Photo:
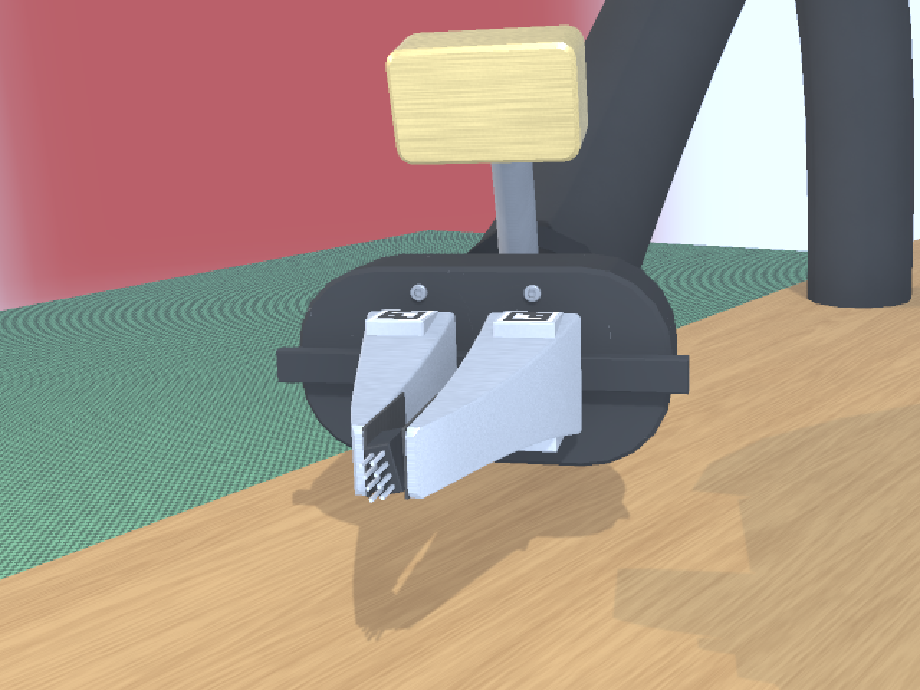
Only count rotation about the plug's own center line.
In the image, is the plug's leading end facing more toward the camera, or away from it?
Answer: Toward

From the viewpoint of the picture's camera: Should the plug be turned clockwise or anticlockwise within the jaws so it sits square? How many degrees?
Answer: Clockwise, 14°

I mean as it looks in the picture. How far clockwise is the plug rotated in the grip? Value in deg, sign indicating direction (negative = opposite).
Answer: -14

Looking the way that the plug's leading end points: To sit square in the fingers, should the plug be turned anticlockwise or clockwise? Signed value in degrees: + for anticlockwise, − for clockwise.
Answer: +14

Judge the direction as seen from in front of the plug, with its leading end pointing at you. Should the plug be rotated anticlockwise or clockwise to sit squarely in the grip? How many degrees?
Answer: Clockwise, 14°
